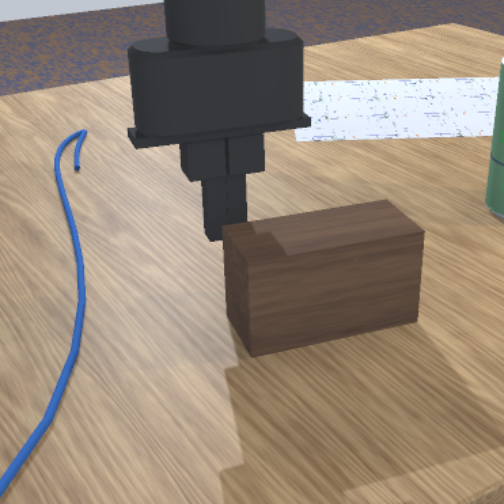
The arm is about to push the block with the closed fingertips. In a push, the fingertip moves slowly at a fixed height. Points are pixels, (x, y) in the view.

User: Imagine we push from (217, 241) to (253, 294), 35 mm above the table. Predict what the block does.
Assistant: It slides, and turns counterclockwise by about 35° (seen from above).
